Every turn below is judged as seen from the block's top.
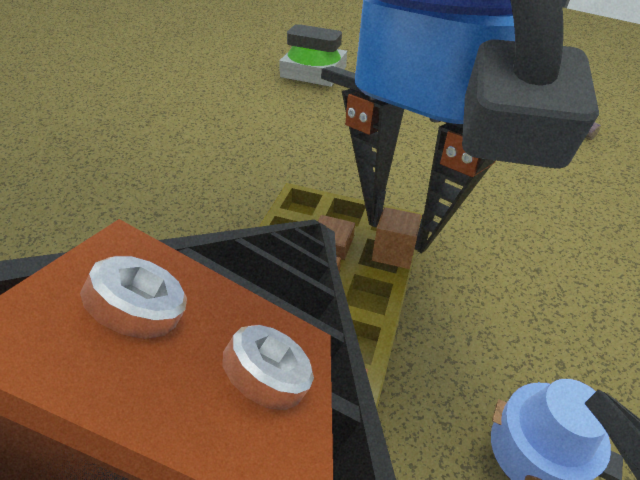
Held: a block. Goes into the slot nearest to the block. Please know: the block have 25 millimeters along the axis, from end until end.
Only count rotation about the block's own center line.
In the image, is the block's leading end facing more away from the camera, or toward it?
Away

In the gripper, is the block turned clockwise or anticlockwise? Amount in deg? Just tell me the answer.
Anticlockwise, 27.5°
